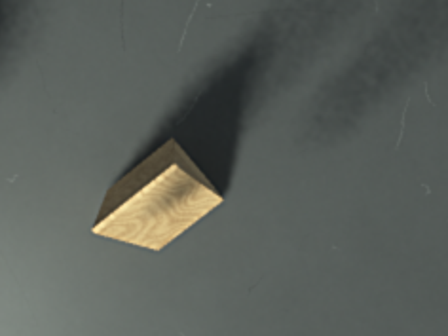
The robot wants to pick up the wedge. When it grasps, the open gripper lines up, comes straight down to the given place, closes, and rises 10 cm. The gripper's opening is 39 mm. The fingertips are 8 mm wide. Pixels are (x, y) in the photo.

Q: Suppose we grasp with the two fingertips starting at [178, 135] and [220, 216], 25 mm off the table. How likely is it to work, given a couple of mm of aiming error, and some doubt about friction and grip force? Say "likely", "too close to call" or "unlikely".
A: too close to call
